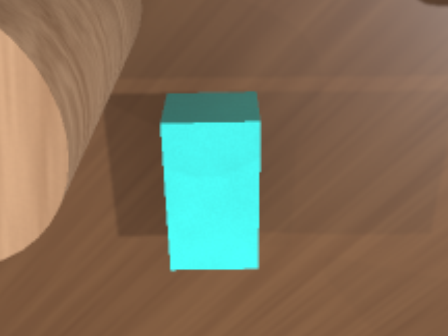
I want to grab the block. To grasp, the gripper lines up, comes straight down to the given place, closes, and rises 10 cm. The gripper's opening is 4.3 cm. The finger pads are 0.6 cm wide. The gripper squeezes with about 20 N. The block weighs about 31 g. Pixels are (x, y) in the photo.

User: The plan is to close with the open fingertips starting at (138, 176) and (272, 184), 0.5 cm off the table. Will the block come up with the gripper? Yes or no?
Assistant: Yes
